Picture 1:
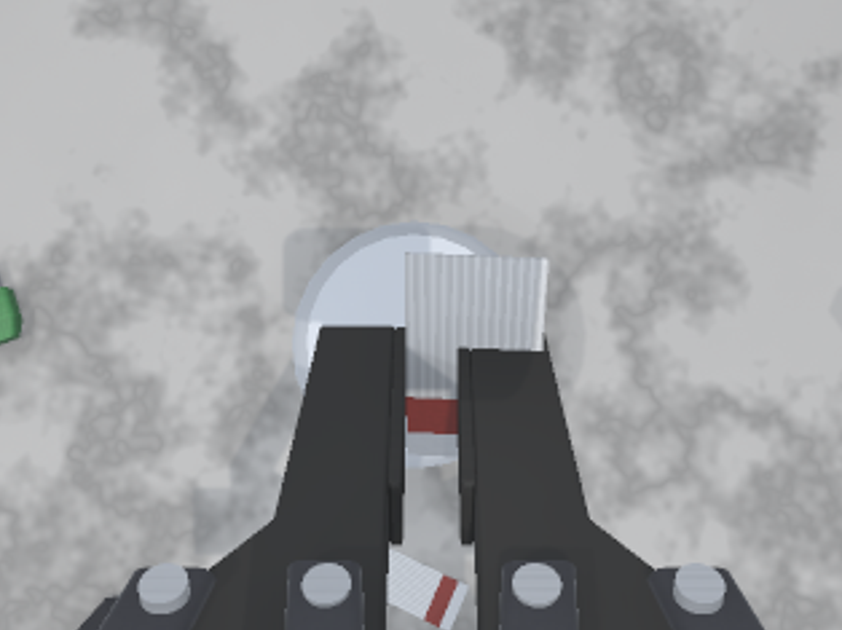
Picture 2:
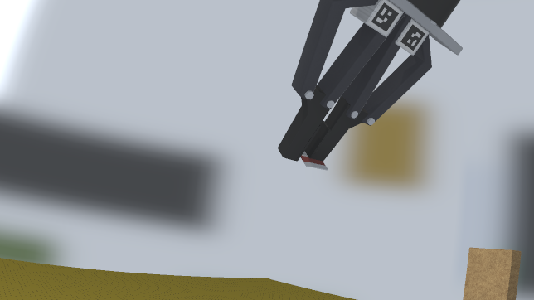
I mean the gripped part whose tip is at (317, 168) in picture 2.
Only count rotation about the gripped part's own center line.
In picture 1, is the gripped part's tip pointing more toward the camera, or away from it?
away
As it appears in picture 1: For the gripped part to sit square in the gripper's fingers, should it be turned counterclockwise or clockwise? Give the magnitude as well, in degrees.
counterclockwise, 4.0 deg
